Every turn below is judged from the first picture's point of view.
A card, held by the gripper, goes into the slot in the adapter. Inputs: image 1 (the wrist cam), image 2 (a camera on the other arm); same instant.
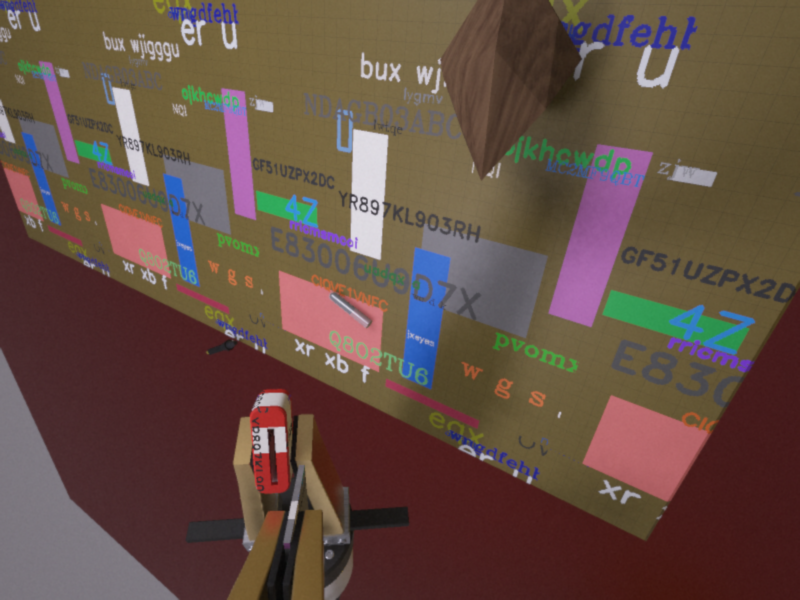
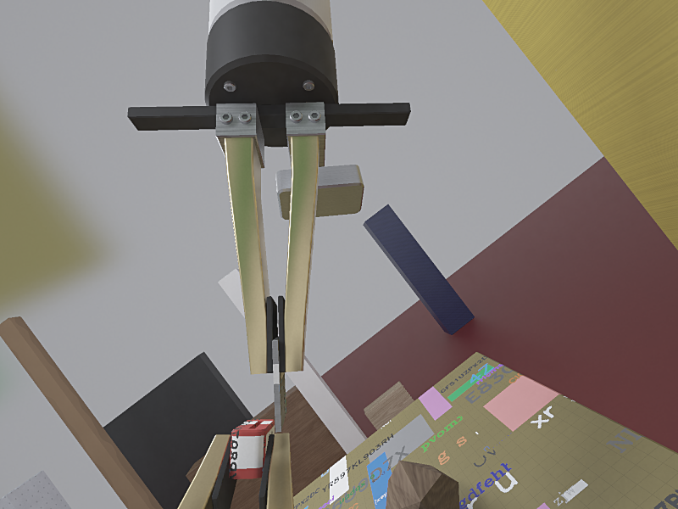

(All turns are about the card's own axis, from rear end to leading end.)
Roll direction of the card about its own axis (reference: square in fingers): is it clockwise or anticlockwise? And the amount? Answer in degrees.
0°
